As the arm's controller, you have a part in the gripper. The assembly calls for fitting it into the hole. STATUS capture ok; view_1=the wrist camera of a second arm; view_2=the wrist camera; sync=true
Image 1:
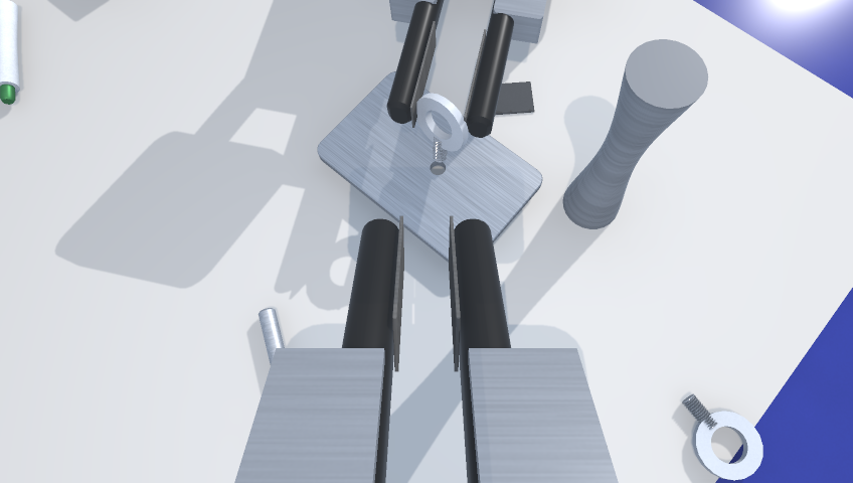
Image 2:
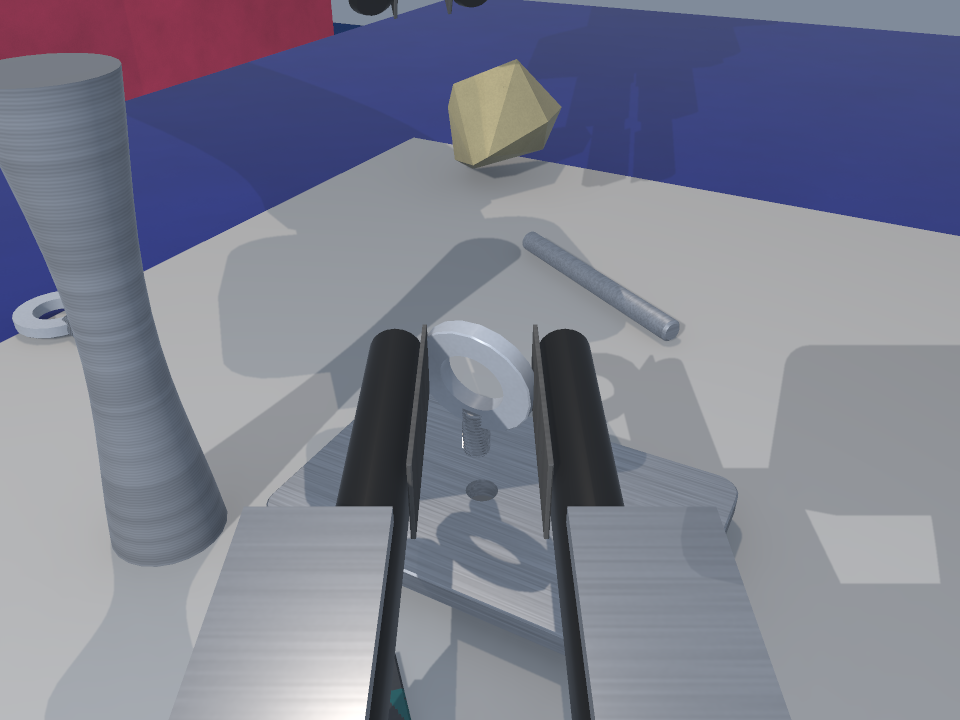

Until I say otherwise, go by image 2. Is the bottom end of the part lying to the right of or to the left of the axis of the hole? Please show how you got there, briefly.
Tip at [476, 447], hole at [481, 490]
Gap along the axis ≈ 11.6 mm
Pushed straight in, it lands at [476, 488]
Its miss has a component of 5.2 px to the left
Scale that way ≈ 4.57 px/mm
Offset = 5.2 / 4.57 = 1.1 mm
Answer: Left

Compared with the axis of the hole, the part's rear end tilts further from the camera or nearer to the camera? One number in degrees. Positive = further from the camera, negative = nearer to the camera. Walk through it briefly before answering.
If it were straight, the part would be seen about 51° from end-on
It's seen about 38° from end-on
Its rear end leans 51 - 38 = 13° nearer to the camera, so its tip points further from the camera
Answer: -13

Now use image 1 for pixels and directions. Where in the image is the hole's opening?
[437, 167]

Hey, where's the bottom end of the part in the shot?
[439, 157]

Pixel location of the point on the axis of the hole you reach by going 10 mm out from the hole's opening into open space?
[437, 157]

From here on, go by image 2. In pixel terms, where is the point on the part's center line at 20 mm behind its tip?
[475, 382]

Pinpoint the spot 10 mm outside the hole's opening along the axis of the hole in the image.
[481, 454]

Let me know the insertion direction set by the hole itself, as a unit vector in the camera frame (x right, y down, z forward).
[0.00, 0.84, 0.54]

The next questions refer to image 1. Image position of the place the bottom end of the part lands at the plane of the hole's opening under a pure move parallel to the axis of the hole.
[440, 169]

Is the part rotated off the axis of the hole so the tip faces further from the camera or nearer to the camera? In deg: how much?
12° nearer

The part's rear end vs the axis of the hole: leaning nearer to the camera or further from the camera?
Further
